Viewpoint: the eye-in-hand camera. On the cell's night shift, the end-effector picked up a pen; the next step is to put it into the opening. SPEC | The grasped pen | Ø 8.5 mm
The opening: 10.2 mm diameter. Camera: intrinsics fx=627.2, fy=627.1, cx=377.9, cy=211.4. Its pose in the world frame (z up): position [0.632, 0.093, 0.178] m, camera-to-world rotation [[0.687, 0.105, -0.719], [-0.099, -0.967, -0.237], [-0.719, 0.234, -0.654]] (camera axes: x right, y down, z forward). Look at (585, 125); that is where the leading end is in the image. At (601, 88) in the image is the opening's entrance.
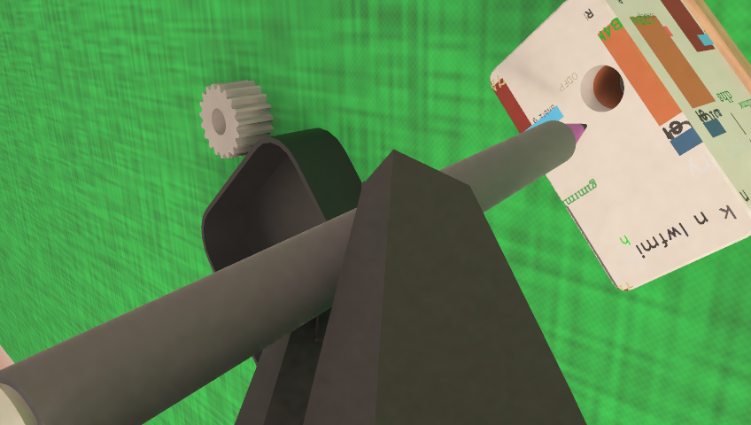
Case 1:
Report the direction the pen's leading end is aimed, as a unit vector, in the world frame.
[-0.17, 0.04, -0.98]

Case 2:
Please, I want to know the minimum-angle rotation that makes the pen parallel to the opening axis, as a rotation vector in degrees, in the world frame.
[-2, -10, 0]

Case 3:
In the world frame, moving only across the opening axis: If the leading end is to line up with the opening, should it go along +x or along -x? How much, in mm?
-x, 0.9 mm
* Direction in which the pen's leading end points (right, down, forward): [0.59, -0.28, 0.76]

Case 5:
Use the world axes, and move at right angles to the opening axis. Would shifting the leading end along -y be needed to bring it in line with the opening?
No
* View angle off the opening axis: 27.7 deg

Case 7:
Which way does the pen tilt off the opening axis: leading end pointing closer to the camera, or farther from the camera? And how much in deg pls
Farther, 9.3 deg

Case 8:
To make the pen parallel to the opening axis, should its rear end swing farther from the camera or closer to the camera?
Farther
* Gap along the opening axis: 9.0 mm
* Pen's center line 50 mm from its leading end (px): (473, 185)
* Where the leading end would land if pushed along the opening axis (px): (605, 119)
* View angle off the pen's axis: 21.0 deg
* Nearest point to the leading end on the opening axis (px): (580, 93)
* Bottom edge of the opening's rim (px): (606, 111)
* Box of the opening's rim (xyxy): [580, 65, 624, 112]

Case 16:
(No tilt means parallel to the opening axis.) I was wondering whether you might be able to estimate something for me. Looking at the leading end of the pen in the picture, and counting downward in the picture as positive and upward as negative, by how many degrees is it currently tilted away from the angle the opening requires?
-4.2°

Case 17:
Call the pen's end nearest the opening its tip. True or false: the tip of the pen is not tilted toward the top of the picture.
False
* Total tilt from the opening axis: 10.2 deg
